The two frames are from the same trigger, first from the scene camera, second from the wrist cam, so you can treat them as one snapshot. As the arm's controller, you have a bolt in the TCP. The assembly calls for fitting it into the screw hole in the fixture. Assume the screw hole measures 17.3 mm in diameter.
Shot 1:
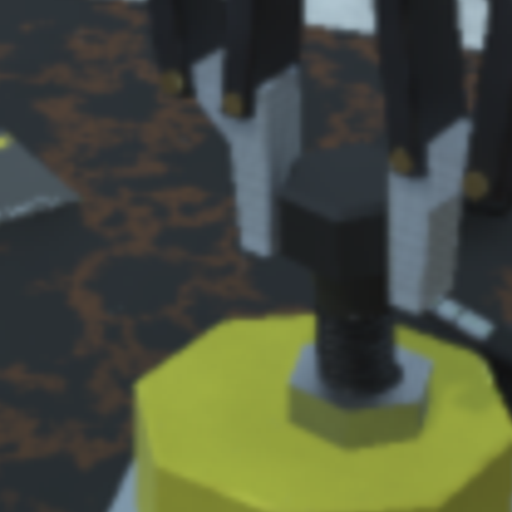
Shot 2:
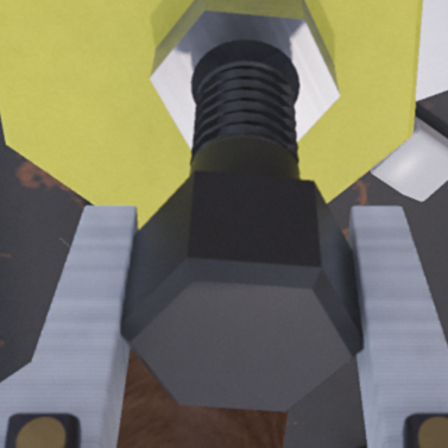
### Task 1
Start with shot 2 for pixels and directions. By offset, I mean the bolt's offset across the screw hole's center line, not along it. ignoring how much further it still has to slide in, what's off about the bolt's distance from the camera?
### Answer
it's too far
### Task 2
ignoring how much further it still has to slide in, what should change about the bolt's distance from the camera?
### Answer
make it closer
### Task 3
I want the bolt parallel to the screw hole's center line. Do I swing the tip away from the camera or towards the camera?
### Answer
Away
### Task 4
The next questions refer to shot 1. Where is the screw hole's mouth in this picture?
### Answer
(360, 372)
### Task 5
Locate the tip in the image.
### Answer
(356, 372)
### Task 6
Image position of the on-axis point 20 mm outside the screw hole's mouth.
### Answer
(363, 284)
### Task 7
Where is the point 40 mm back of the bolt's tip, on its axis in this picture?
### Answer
(352, 198)
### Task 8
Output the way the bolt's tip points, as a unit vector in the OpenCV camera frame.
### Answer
[0.08, 0.87, 0.49]
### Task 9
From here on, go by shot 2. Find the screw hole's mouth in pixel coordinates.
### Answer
(245, 87)
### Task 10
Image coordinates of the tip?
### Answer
(245, 97)
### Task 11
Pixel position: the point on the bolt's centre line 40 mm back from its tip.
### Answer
(242, 310)
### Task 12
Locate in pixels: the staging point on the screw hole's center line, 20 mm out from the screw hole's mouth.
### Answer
(244, 168)
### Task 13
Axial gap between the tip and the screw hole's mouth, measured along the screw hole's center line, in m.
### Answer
0.001 m
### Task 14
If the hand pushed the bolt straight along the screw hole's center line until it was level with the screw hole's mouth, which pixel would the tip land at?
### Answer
(245, 95)
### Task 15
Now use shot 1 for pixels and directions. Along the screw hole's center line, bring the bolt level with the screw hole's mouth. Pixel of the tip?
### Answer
(356, 375)
